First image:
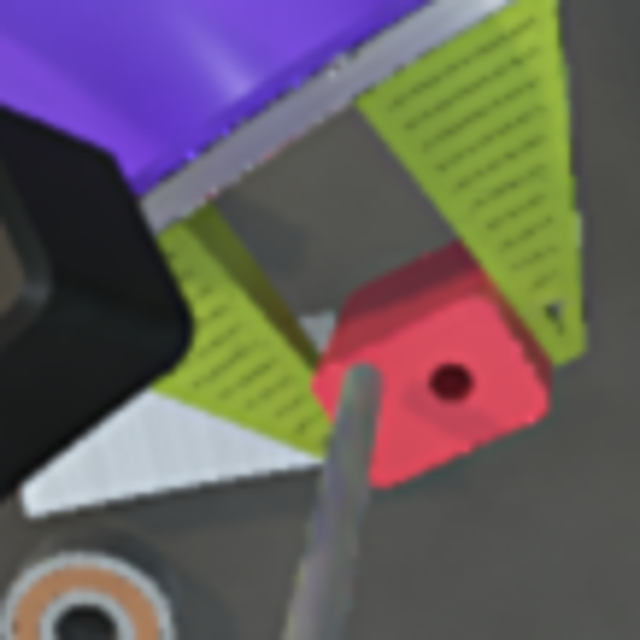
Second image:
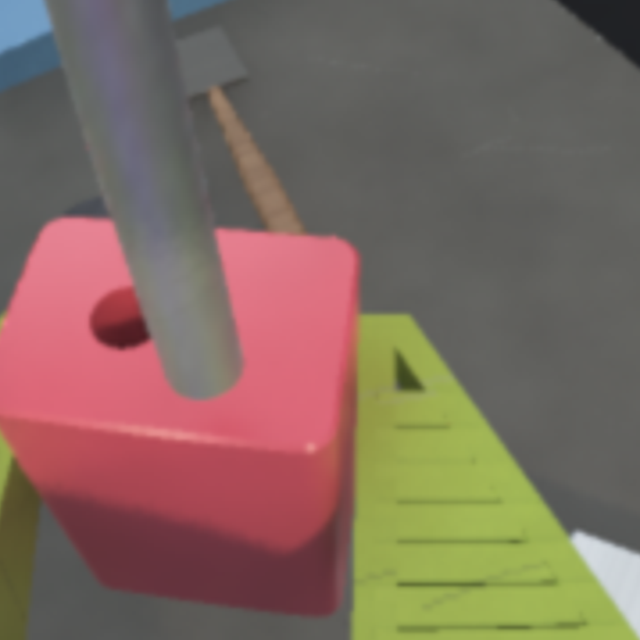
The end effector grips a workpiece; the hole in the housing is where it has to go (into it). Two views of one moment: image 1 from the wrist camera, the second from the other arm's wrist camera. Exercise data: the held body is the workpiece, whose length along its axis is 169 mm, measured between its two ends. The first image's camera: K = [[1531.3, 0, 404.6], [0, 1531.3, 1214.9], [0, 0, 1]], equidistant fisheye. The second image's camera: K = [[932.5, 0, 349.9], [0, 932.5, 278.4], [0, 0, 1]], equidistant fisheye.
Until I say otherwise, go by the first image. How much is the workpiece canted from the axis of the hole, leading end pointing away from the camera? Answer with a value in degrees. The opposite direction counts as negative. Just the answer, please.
1
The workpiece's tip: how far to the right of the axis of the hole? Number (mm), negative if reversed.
-11.0
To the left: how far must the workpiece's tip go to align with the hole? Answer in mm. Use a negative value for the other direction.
-11.0
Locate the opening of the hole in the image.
(452, 383)
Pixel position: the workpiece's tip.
(364, 381)
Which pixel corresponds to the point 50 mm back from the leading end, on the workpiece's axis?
(330, 550)
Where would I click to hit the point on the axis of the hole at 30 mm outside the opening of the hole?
(434, 471)
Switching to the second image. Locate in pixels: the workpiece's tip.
(204, 365)
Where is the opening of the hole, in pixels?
(127, 317)
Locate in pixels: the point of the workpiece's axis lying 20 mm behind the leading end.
(140, 135)
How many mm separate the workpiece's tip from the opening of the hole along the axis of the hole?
5.7 mm
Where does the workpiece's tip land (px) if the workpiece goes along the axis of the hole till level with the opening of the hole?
(214, 410)
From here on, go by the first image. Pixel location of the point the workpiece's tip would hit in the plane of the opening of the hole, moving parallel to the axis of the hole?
(369, 366)
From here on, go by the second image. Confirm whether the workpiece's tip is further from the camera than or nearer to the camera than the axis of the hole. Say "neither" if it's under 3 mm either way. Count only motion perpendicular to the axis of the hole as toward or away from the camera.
Nearer
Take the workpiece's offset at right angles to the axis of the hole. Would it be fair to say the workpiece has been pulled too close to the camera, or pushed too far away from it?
pulled
